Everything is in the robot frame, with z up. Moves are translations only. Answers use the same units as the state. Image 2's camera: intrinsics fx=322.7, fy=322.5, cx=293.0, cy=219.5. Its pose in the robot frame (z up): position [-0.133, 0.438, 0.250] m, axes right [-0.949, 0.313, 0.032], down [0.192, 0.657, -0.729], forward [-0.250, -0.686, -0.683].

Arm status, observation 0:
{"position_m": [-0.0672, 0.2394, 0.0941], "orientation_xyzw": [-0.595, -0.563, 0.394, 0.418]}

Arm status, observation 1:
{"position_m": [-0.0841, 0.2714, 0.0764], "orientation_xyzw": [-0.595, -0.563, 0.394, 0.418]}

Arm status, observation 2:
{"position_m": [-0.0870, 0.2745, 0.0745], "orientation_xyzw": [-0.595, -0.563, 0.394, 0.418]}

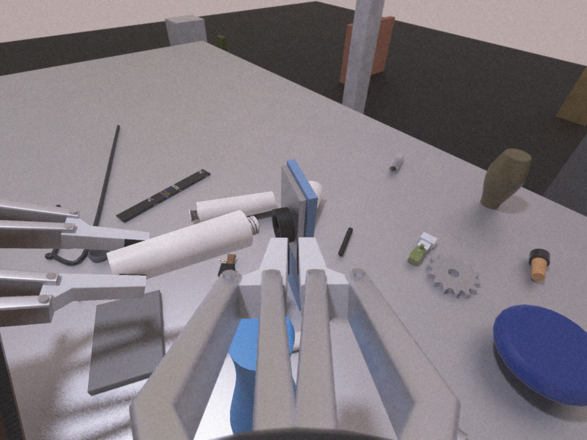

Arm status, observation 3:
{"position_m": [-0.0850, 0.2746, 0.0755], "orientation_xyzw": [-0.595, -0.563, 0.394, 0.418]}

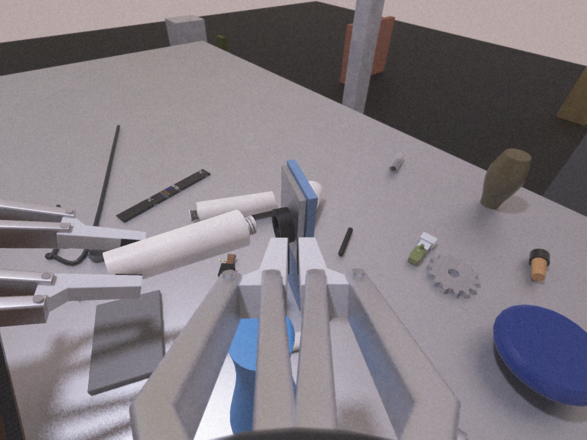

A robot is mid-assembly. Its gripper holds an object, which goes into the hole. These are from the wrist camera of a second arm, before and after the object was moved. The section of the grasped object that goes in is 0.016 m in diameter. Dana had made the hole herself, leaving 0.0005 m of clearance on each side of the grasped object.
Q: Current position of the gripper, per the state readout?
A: [-0.0850, 0.2746, 0.0755]
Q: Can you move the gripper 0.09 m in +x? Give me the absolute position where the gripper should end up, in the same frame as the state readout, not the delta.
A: [0.0050, 0.2746, 0.0755]
